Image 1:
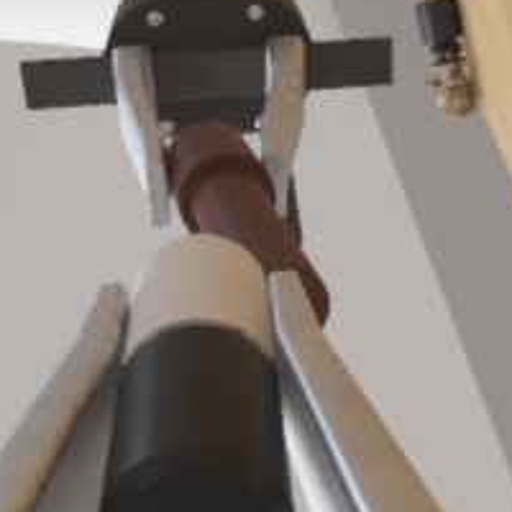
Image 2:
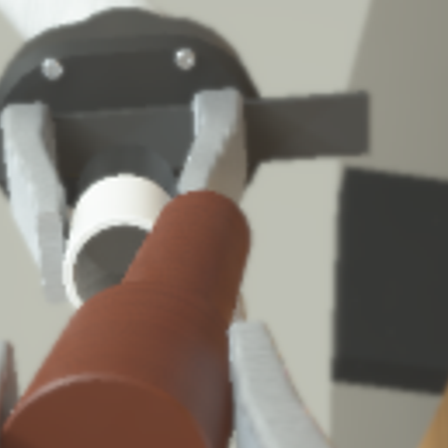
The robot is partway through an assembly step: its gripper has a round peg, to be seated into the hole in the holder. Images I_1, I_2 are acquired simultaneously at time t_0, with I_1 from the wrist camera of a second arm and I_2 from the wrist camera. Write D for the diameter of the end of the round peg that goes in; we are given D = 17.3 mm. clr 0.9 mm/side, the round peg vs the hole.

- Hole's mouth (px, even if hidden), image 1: [201, 295]
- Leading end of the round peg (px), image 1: [285, 308]
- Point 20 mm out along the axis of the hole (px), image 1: [202, 250]
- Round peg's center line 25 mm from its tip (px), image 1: [259, 261]
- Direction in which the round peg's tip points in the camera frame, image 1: [0.22, 0.36, -0.91]
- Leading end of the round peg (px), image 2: [202, 238]
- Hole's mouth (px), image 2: [125, 275]
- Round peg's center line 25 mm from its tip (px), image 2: [186, 278]
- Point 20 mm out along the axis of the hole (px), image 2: [123, 310]
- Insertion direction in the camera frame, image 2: [-0.07, -0.35, 0.94]
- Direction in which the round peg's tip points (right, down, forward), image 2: [0.08, -0.33, 0.94]
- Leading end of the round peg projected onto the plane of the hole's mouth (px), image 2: [200, 222]
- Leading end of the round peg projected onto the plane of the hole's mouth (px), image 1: [289, 335]
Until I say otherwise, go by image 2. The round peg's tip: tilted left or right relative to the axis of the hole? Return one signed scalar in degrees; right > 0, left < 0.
8
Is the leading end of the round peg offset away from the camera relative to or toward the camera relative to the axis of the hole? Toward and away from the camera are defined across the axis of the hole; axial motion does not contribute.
Toward
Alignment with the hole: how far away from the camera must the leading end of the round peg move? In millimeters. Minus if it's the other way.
9
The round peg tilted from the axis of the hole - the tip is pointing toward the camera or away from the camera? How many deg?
Away, 1°
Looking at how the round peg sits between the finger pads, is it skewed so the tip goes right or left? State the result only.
Right
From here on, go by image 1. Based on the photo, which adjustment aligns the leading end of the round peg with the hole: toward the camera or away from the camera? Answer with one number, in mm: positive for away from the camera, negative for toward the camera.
-9
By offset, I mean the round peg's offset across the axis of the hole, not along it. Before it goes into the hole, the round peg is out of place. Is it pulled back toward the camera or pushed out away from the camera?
Pushed out
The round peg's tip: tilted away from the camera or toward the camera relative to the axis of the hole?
Toward
